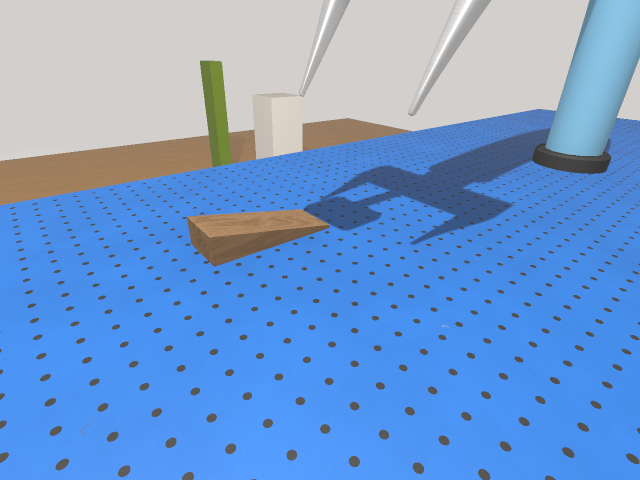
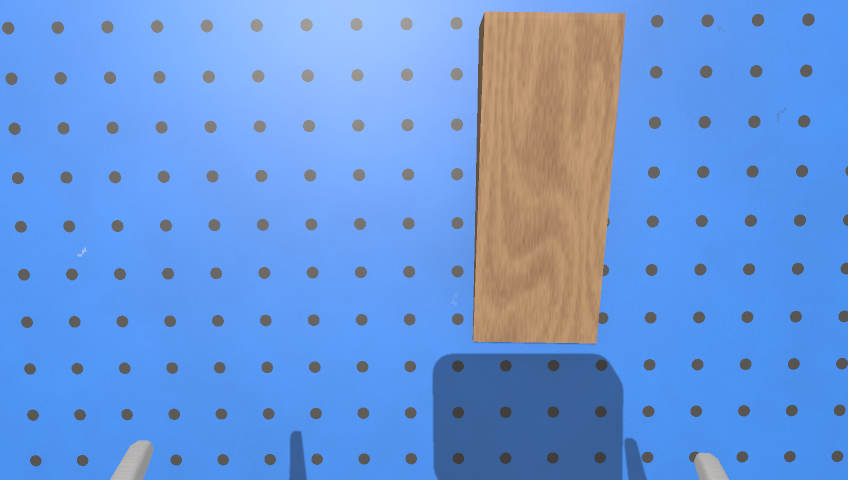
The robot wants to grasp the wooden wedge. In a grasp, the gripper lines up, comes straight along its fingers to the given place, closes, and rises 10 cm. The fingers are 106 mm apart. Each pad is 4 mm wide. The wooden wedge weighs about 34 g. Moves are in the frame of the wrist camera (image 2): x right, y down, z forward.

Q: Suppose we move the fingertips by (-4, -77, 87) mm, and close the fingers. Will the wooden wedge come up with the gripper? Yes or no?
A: No

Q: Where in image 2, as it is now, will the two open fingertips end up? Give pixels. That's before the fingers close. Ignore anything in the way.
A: (246, 127) and (575, 134)
